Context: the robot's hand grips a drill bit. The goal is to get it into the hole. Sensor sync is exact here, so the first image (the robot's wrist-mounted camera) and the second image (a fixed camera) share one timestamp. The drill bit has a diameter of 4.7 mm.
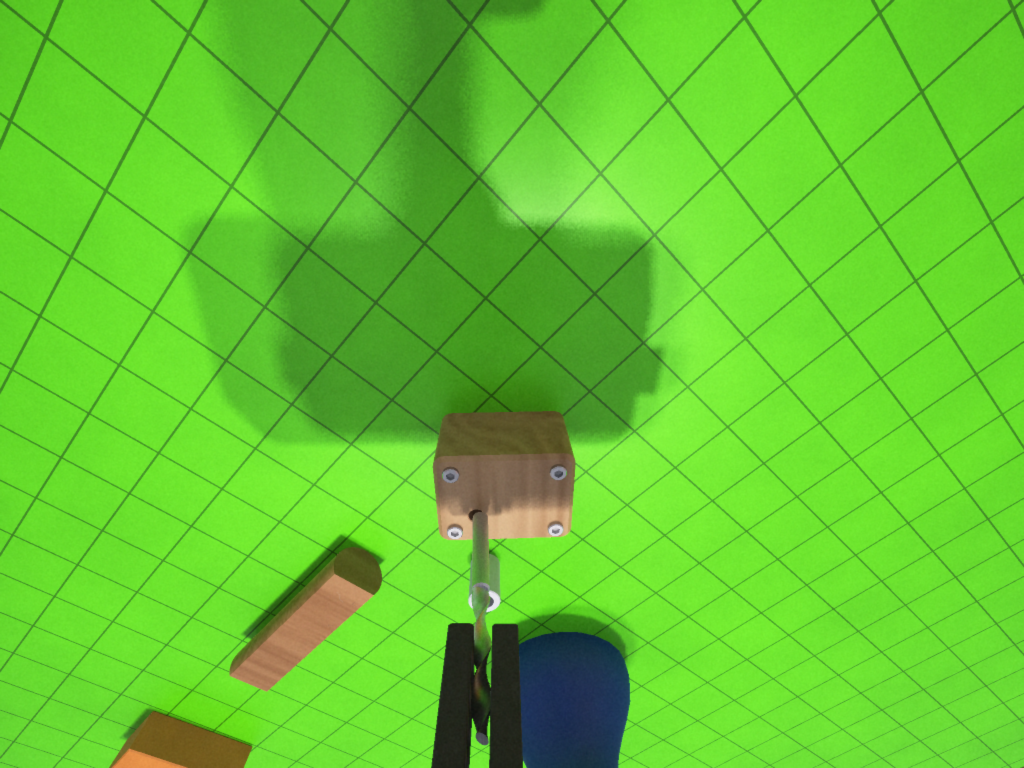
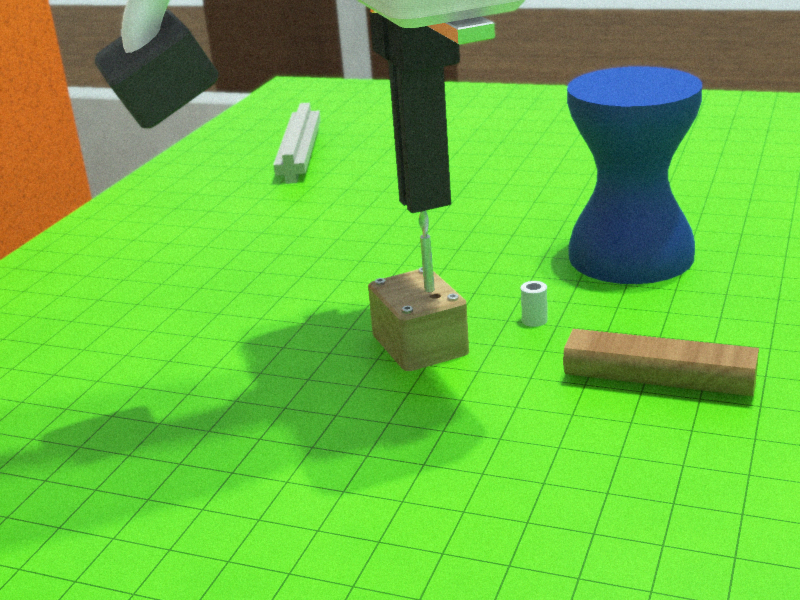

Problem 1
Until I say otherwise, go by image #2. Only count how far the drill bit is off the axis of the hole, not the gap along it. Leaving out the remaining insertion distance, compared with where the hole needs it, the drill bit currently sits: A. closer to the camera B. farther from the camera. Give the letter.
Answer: B

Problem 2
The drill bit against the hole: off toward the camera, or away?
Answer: away

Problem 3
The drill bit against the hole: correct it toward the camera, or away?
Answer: toward the camera

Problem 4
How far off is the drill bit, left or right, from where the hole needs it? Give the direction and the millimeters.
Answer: 2.4 mm left

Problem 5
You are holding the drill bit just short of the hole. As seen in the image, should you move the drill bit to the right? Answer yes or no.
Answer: Yes

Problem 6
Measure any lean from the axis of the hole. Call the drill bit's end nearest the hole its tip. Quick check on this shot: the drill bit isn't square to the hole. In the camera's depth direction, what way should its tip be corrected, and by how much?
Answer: Away from the camera, 1.8°
